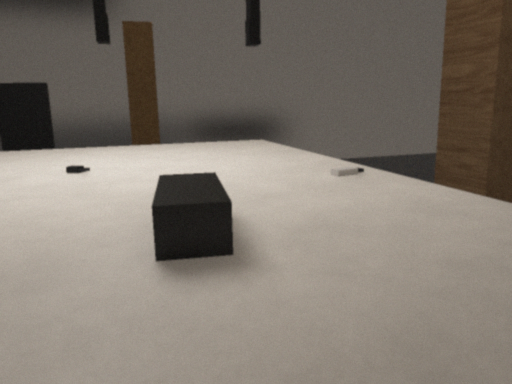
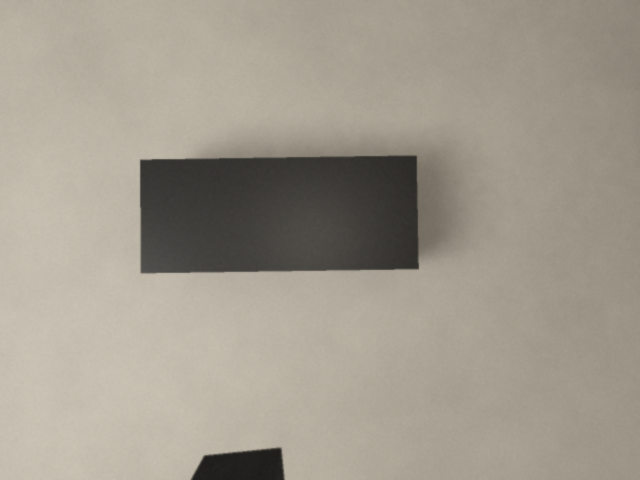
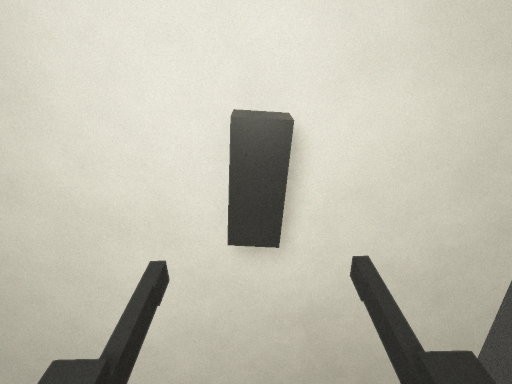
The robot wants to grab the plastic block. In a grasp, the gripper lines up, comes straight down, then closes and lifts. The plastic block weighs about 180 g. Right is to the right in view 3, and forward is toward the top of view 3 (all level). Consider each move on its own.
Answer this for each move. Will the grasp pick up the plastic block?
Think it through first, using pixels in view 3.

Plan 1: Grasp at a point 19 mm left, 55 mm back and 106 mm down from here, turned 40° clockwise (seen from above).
Open fingertips: (194, 212) and (274, 264)
Their height above the table: 28 mm
Way in: clear.
The fingers overlap it by 7 mm from their tips.
They meet a corner or a slope.
That's too steep for friction to hold.
Answer: No

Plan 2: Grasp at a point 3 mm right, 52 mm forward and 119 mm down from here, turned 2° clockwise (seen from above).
Open fingertips: (203, 120) and (317, 121)
Their height above the table: 15 mm
Way in: clear.
The fingers overlap it by 19 mm from their tips.
Width at the pads: 48 mm
Once gripped, the pads press on it head-on.
Weight: about 180 g
Center of mass: (257, 181), 55 mm horizontally from the middle of where it's gripped
The pads can hold that.
Answer: Yes
